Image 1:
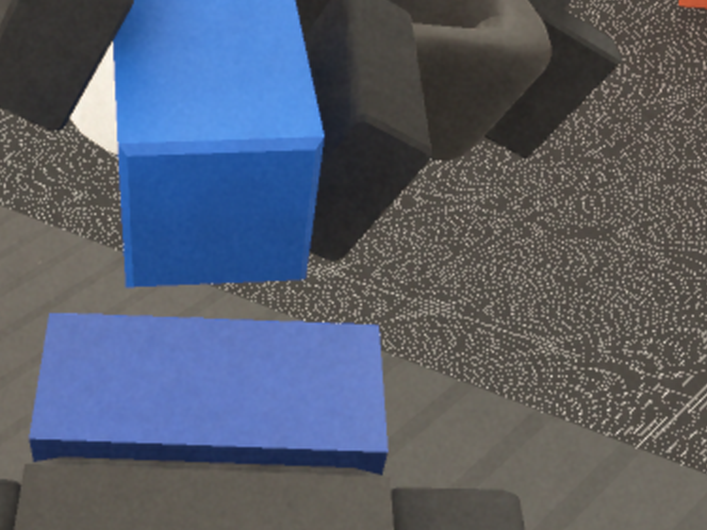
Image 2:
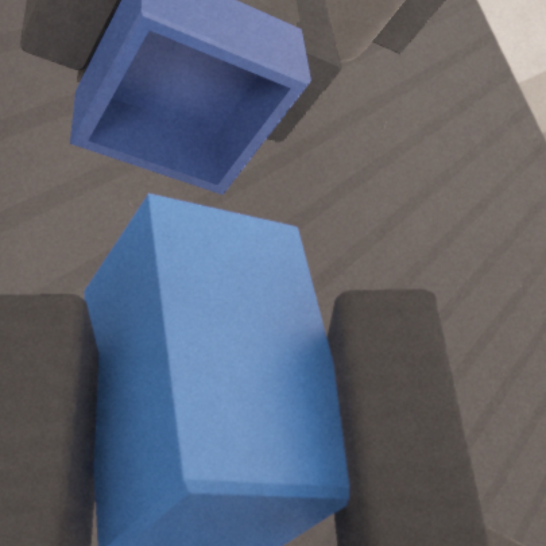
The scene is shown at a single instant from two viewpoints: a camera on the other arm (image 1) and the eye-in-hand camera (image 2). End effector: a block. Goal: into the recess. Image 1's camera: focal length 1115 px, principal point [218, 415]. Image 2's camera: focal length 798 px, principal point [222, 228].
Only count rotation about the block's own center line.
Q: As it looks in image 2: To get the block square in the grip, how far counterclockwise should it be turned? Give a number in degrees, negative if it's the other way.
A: 28
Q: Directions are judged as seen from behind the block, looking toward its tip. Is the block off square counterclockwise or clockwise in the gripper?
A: clockwise
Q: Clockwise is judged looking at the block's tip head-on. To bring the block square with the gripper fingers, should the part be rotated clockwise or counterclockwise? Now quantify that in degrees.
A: clockwise, 28 degrees
